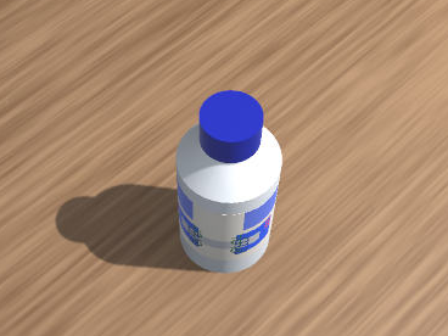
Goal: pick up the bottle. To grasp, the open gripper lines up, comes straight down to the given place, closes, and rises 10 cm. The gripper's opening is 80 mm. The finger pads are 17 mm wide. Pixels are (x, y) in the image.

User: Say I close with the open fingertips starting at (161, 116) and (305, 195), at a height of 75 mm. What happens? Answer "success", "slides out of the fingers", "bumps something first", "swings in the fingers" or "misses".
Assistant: success
